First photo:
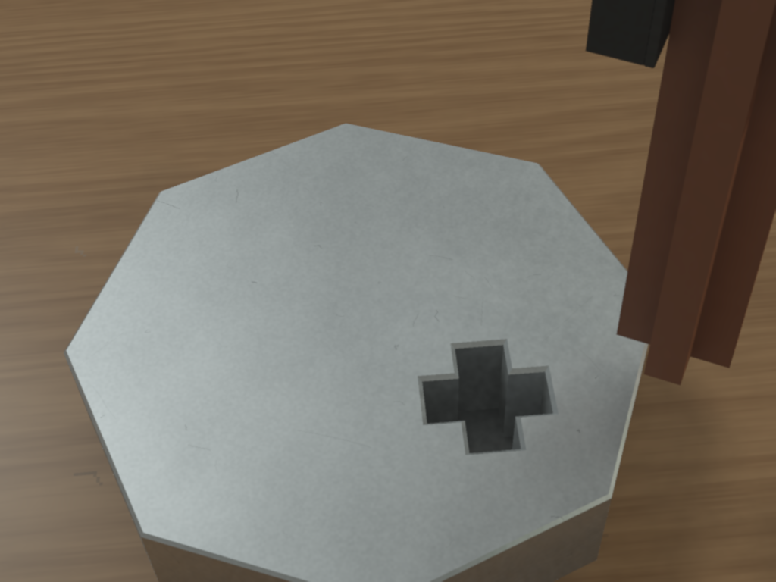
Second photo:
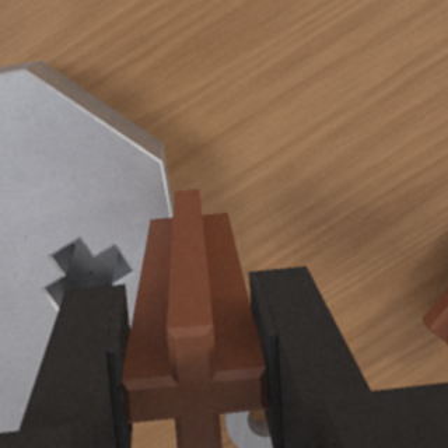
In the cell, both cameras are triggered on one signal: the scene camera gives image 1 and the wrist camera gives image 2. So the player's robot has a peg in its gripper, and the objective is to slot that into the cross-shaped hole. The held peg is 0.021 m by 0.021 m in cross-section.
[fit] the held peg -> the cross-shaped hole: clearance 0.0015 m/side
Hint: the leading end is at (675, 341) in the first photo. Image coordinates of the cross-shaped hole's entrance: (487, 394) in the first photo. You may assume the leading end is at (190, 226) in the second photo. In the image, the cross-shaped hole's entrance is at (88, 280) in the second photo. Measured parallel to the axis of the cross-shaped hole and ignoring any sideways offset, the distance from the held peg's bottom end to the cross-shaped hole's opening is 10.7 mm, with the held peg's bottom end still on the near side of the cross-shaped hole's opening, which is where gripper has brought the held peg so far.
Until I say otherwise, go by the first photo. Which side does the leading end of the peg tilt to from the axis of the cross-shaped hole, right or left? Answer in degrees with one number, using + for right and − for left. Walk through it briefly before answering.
Leading end at (675, 341)
50 mm back along its center line: (724, 134)
If it were straight, that would be at (727, 148)
The difference has a component of 4.2 px left
At about 6.69 px/mm, that's 4.2 / 6.69 = 0.6 mm
Its tail end leans asin(0.6 / 50) = 1° that way, so its leading end points right
=> 1
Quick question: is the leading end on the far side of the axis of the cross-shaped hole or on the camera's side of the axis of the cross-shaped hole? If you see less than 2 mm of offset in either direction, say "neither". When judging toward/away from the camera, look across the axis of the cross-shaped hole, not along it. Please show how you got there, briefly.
The first photo: leading end at (675, 341), cross-shaped hole at (487, 394)
The second photo: leading end at (190, 226), cross-shaped hole at (88, 280)
Let g be the gap along the axis, d the offset away from the first photo's camera, and s the offset to the right in the first photo
s ≈ 32.8 mm
In the first photo it looks 12.2 mm out along the axis: 0.56 g + 0.82 d - 0.1 s = 12.2
In the second photo it looks -19.6 mm out along the axis: 0.41 g - 0.79 d - 0.45 s = -19.6
Solving: g = 10.6 mm, d = 11.6 mm
=> far side
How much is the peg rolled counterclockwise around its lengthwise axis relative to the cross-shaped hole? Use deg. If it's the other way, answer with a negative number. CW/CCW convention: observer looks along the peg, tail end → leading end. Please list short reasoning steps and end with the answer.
Across its leading end, its midline runs from (626, 327) to (726, 356)
Matched to the cross-shaped hole, that would run from (625, 345) to (726, 338)
So it's rolled about 28° clockwise
=> -28
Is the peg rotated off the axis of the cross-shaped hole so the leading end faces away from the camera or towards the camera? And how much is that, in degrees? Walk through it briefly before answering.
If it were straight, the peg would be seen about 38° from end-on
It's seen about 41° from end-on
Its tail end leans 41 - 38 = 3° away from the camera, so its leading end points towards the camera
=> 3° towards
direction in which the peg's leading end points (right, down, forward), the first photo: [0.02, 0.67, 0.74]
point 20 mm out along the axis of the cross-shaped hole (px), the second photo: (80, 313)
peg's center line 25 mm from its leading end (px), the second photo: (191, 256)
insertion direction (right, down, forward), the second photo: [-0.09, -0.17, 0.98]
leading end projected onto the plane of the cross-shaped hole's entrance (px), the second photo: (188, 214)
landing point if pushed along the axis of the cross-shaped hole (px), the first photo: (667, 374)
